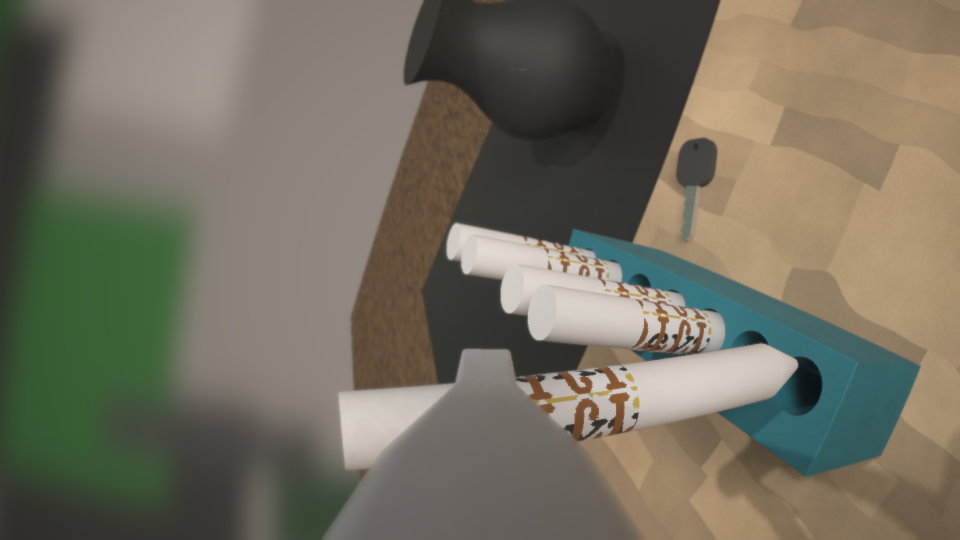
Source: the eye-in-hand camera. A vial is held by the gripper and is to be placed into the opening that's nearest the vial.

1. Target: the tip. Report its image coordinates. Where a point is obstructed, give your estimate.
(792,364)
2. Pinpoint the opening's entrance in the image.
(797,386)
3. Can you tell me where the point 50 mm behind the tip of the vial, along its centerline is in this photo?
(646,394)
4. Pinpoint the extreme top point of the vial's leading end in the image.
(792,357)
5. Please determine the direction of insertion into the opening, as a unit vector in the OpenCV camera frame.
[0.91, 0.15, 0.38]
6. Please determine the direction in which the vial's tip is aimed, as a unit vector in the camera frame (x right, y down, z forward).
[0.96, -0.03, 0.29]
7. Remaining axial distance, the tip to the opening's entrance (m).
0.0023 m
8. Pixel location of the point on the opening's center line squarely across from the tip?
(793,386)
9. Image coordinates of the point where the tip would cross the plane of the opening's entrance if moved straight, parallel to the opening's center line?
(797,364)
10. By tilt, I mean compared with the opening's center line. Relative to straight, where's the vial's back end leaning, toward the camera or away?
It's leaning away from the camera.
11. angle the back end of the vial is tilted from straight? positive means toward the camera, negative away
-7°
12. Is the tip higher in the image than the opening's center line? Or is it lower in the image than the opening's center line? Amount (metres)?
higher, 0.0058 m
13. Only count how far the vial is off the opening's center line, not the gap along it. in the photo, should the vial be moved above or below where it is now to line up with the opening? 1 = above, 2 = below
2
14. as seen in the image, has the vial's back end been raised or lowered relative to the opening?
it's been lowered.
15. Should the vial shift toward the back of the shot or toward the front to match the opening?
Toward the front
